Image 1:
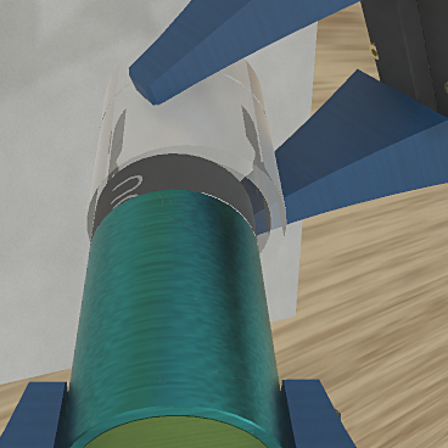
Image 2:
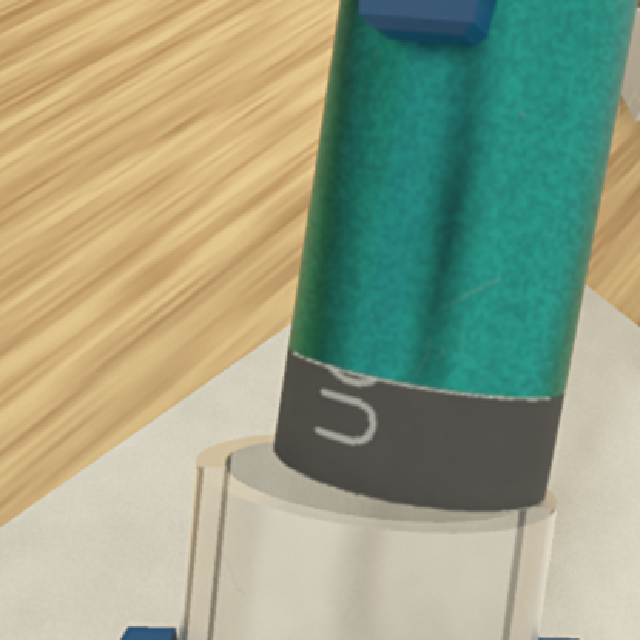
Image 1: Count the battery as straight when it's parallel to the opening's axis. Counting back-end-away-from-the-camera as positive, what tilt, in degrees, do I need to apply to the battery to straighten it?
3 degrees

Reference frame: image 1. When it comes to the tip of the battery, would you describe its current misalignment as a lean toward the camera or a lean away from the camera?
Away

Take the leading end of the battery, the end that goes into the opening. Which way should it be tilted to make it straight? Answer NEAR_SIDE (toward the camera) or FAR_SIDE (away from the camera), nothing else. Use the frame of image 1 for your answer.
NEAR_SIDE

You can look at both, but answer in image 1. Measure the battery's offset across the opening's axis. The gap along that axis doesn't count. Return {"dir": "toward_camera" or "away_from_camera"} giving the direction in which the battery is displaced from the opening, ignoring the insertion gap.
{"dir": "toward_camera"}

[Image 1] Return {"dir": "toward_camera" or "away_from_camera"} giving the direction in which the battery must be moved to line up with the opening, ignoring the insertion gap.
{"dir": "away_from_camera"}

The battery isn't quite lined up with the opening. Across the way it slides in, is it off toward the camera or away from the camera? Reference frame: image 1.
toward

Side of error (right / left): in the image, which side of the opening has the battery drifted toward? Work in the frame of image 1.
Left

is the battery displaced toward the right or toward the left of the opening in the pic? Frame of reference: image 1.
toward the left
